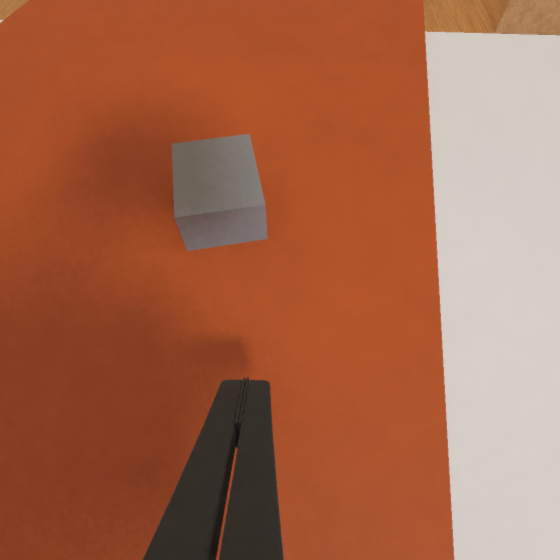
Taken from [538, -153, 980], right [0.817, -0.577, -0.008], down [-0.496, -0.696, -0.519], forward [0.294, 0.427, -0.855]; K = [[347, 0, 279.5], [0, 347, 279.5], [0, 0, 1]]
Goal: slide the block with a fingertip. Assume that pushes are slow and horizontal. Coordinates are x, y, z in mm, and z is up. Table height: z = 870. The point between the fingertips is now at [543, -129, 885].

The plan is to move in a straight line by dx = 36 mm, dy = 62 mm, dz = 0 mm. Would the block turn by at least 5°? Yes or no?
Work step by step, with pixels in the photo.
The push goes from [246, 389] to [239, 196].
In the photo, it goes mostly up.
The center of mass is at [219, 191]. Projected to the push's height, it's at [217, 181].
The push's line passes right of the center of mass.
Pushing up, right of the center of mass, turns it counterclockwise.
Answer: Yes
